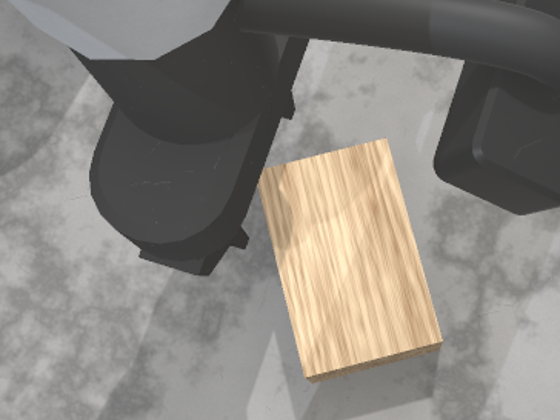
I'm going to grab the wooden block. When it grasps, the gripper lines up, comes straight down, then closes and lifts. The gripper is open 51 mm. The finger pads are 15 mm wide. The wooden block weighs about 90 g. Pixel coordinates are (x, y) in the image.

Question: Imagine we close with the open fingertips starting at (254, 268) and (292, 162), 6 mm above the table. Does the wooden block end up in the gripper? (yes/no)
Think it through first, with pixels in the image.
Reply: Way in: clear.
The fingers overlap it by 24 mm from their tips.
They meet a corner or a slope.
That's too steep for friction to hold.
Answer: no
